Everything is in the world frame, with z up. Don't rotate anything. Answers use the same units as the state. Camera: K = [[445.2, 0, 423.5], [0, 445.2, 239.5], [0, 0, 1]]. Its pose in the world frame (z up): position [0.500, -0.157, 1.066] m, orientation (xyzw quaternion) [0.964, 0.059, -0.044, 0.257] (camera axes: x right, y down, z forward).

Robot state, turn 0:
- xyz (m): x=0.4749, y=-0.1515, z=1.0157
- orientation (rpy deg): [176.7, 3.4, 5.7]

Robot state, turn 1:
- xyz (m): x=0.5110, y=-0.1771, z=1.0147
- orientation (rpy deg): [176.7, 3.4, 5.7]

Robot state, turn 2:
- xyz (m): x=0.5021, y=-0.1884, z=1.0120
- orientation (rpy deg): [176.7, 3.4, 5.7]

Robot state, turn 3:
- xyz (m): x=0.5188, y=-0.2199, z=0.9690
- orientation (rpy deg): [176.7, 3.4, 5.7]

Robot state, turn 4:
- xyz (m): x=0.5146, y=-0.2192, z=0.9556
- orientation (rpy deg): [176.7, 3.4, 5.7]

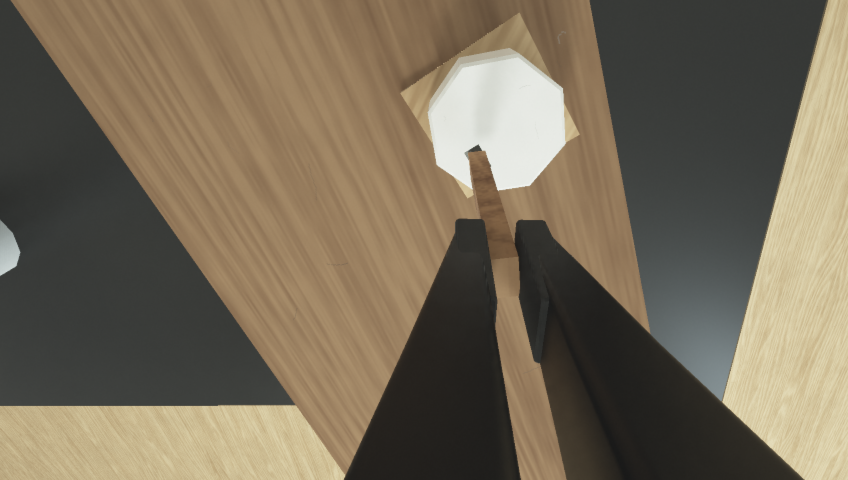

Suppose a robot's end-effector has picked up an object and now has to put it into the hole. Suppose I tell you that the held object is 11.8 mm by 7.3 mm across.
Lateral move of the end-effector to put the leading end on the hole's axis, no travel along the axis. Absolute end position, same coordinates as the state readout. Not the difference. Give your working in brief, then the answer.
Now at x=0.5146, y=-0.2192, z=0.9556
Move by x=0.0010, y=-0.0014, z=0.0000
x: 0.5146 + 0.0010 = 0.5156
y: -0.2192 - 0.0014 = -0.2206
z: 0.9556 + 0.0000 = 0.9556
Answer: x=0.5156, y=-0.2206, z=0.9556
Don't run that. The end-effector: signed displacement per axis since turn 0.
x=0.0397, y=-0.0677, z=-0.0601
